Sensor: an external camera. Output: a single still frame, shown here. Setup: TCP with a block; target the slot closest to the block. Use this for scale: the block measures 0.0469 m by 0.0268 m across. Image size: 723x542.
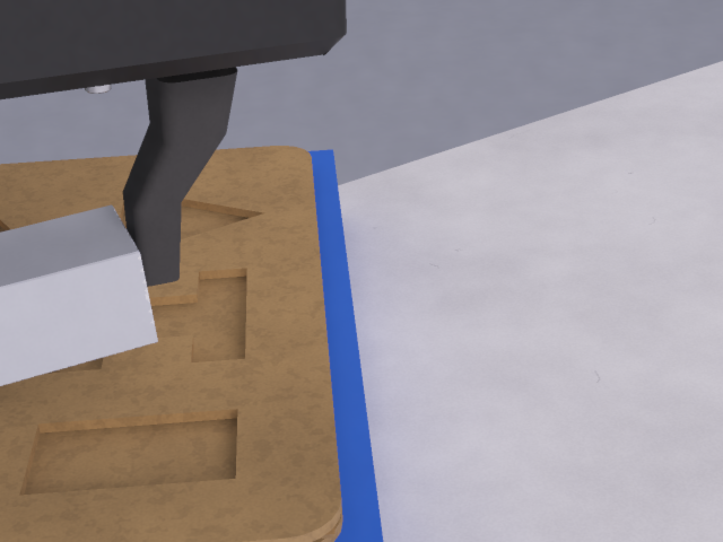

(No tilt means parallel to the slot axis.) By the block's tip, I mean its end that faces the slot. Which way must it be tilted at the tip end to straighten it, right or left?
left
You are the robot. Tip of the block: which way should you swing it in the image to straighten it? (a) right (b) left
b
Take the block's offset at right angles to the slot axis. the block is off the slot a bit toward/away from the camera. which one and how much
toward, 5.8 mm
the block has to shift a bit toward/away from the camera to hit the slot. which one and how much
away, 5.8 mm
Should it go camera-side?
No.
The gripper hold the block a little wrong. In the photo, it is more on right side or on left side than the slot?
Left side
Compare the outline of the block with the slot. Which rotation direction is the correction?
Clockwise
